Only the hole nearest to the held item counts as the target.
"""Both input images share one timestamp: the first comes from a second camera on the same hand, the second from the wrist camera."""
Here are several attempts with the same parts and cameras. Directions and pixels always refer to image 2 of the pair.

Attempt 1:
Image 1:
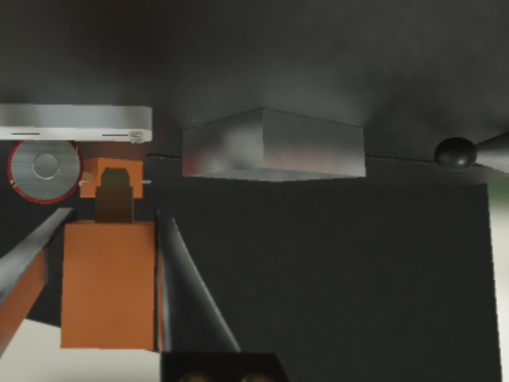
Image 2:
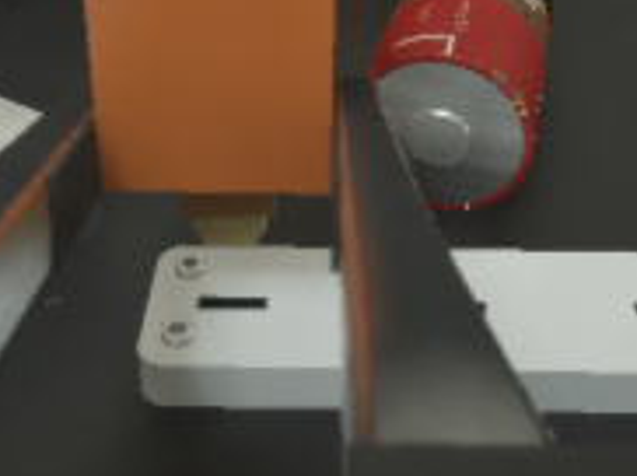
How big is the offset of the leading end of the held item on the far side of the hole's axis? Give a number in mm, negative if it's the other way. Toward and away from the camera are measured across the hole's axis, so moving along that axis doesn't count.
0.0

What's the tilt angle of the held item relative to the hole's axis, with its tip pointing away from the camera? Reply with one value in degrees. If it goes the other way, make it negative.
0

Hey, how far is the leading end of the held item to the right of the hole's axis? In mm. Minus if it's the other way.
0.0
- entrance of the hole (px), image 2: (232, 303)
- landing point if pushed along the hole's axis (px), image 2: (232, 303)
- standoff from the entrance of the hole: 11.9 mm

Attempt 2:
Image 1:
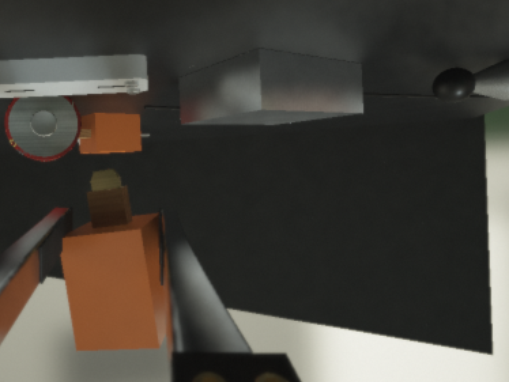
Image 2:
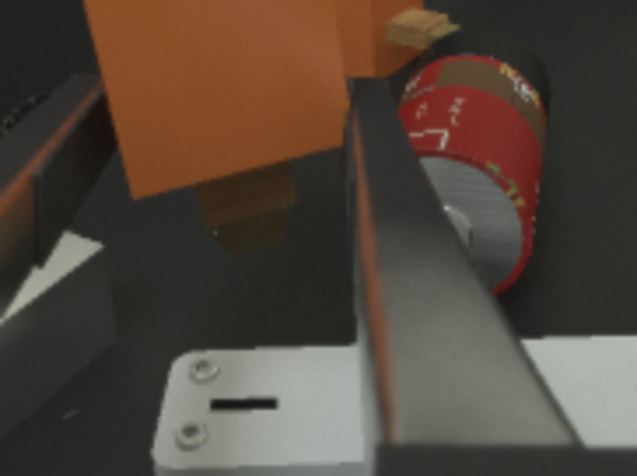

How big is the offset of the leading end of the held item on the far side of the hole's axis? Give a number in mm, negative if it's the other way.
-2.9

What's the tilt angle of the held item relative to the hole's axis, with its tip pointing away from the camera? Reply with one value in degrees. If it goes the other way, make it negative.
-1

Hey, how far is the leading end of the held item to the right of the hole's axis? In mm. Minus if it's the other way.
+3.8
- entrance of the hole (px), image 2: (243, 404)
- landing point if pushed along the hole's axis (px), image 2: (269, 414)
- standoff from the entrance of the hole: 29.9 mm

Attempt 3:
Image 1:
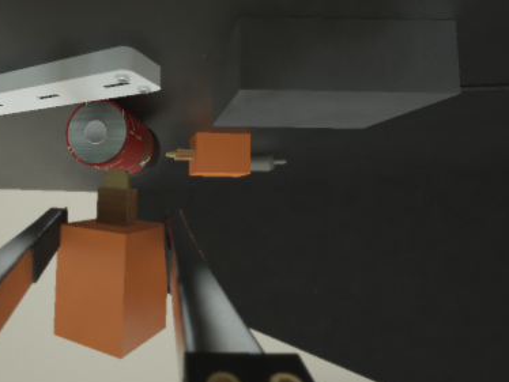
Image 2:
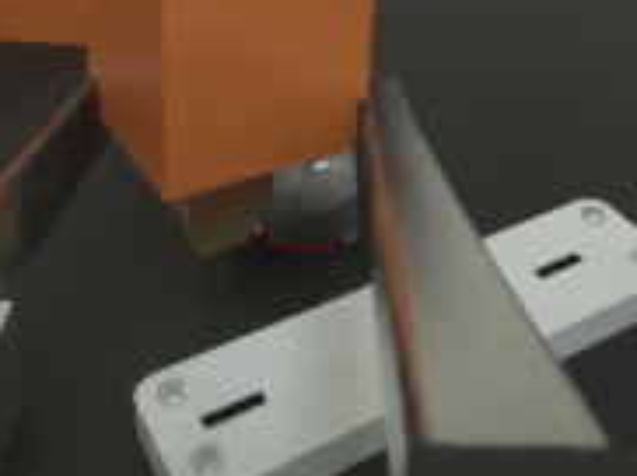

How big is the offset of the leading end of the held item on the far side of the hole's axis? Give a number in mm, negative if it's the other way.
+2.5

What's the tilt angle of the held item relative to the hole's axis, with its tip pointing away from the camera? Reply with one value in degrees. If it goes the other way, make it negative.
-5

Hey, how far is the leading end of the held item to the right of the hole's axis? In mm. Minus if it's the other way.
-0.9
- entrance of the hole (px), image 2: (234, 409)
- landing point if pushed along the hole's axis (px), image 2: (227, 397)
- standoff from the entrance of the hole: 30.1 mm
